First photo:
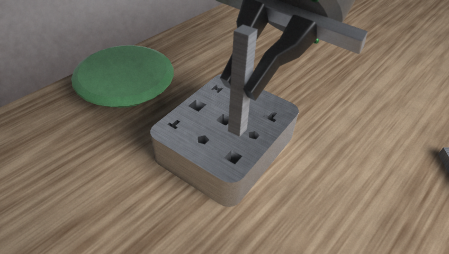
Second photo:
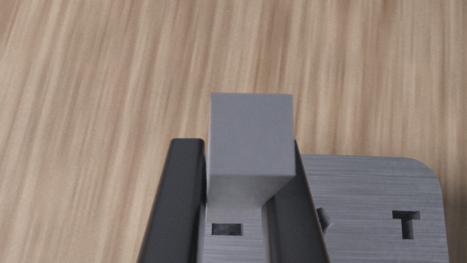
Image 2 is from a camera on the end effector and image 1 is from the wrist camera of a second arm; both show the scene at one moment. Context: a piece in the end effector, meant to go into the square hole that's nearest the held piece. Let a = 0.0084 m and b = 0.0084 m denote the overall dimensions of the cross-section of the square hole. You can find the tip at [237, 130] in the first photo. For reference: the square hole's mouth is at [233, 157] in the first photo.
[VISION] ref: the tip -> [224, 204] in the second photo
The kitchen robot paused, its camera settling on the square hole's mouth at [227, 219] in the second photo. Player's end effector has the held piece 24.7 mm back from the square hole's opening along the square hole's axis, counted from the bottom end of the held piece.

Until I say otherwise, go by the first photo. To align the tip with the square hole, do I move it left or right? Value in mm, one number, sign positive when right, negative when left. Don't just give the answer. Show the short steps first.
Tip at [237, 130], square hole at [233, 157]
Gap along the axis ≈ 24.7 mm
Pushed straight in, it lands at [234, 157]
Its miss has a component of 1.5 px right
Scale that way ≈ 1.6 px/mm
Offset = 1.5 / 1.6 = 0.9 mm
Final answer: -0.9

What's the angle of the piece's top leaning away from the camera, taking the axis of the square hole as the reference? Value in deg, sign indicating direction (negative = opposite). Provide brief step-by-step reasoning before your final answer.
If it were straight, the piece would be seen about 45° from end-on
It's seen about 48° from end-on
Its top leans 48 - 45 = 3° farther from the camera, so its tip points closer to the camera
Final answer: 3

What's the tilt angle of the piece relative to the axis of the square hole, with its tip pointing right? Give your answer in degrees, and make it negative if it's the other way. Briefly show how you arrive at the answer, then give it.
Tip at [237, 130]
50 mm back along its center line: [243, 52]
If it were straight, that would be at [244, 56]
The difference has a component of 1.5 px left
At about 2.11 px/mm, that's 1.5 / 2.11 = 0.7 mm
Its top leans asin(0.7 / 50) = 1° that way, so its tip points right
Final answer: 1
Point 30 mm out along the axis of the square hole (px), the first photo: [236, 122]
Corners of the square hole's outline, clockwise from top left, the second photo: [212, 203], [243, 204], [243, 236], [211, 235]
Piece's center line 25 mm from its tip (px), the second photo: [230, 188]
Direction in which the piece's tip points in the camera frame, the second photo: [-0.06, 0.26, 0.96]
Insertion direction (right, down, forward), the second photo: [-0.02, 0.30, 0.95]
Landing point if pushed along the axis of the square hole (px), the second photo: [223, 219]

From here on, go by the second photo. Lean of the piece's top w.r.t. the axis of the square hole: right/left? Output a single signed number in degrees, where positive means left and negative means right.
-2

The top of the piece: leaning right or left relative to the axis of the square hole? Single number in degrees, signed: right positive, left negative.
2
